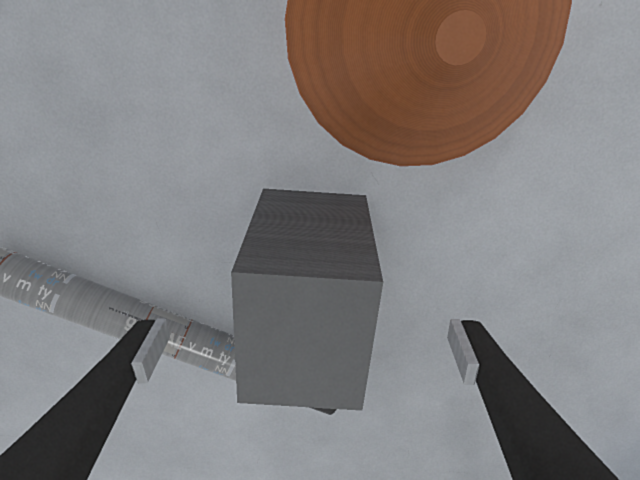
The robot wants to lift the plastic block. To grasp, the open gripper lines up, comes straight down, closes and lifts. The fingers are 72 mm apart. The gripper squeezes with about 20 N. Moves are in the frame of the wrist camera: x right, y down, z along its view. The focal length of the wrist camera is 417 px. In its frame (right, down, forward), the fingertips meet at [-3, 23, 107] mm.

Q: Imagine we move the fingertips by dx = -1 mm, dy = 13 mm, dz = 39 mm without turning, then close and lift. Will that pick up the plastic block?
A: No

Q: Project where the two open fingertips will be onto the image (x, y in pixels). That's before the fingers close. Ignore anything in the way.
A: [205, 340] and [411, 340]

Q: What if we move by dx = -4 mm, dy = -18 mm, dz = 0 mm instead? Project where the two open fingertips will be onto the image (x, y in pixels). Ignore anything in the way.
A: [154, 259] and [434, 258]

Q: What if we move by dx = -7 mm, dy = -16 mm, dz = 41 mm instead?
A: [191, 257] and [392, 257]

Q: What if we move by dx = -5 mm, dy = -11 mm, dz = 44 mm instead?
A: [197, 270] and [396, 270]

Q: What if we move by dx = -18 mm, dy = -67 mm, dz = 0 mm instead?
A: [100, 69] and [378, 65]

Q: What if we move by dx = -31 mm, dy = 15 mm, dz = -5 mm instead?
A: [37, 394] and [329, 396]
